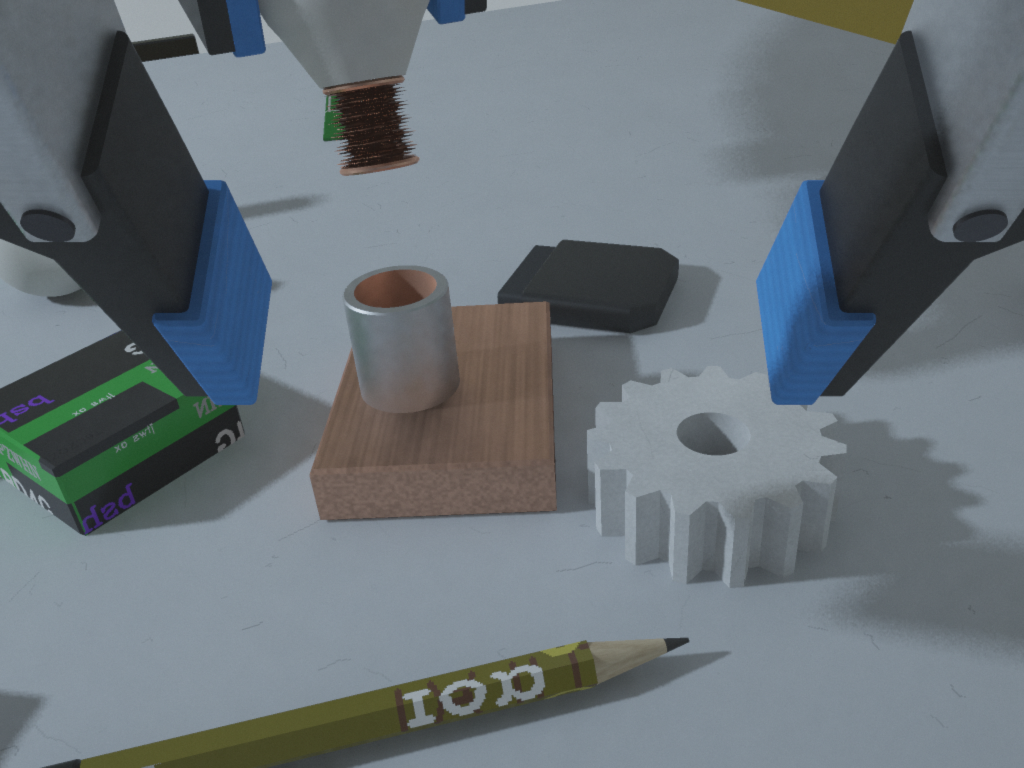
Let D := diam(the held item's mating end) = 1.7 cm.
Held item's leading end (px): [380, 168]
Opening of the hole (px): [395, 287]
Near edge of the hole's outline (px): [398, 306]
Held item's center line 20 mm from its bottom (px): [359, 65]
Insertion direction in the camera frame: [0.07, 0.84, 0.54]
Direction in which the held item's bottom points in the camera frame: [0.15, 0.94, 0.31]
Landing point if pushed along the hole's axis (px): [396, 275]
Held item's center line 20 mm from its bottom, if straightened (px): [364, 67]

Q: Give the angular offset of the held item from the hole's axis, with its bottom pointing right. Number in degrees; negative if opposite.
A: 2

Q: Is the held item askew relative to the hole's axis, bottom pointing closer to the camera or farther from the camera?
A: Closer

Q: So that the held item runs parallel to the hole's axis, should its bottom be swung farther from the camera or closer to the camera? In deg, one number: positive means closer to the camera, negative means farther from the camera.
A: -15

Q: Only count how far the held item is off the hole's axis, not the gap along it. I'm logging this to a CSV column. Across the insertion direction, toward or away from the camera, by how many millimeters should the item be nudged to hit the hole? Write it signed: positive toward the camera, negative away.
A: 5.7

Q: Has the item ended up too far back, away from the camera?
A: Yes
